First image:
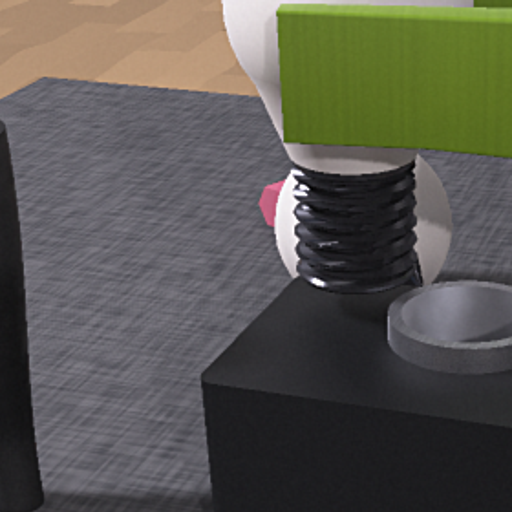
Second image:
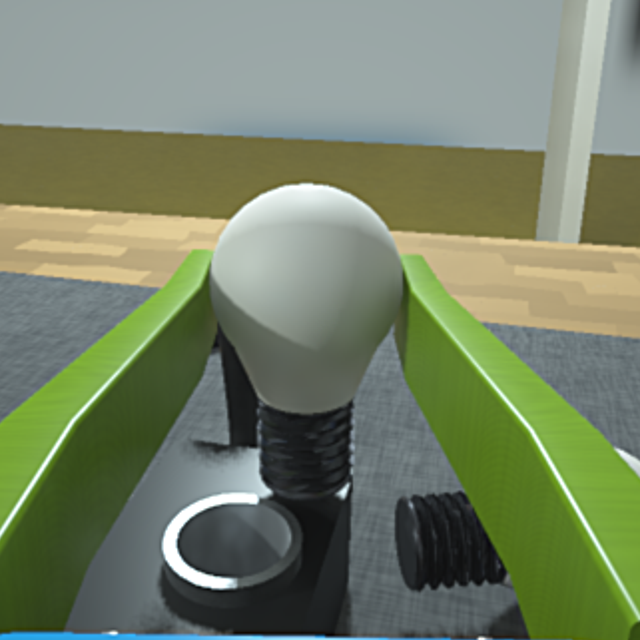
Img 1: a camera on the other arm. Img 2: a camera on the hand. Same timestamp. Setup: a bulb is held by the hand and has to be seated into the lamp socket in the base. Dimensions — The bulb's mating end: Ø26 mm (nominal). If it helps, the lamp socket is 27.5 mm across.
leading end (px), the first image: (357, 271)
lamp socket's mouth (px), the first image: (469, 313)
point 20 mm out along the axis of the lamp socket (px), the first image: (470, 218)
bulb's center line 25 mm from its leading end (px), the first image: (353, 157)
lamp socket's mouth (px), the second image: (233, 537)
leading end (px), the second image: (306, 473)
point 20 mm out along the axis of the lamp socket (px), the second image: (232, 465)
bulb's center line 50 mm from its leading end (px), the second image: (306, 302)
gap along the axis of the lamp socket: 1.2 mm
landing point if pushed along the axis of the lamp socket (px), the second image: (306, 477)
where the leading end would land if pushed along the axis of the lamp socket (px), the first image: (357, 276)
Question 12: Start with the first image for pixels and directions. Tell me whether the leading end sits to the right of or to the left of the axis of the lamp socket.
left
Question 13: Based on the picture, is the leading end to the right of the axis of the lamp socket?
no
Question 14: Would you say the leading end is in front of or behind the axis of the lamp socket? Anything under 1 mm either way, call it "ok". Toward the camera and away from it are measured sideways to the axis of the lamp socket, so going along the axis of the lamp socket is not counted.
behind
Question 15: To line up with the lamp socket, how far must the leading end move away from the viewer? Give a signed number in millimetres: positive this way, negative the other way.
-18.9
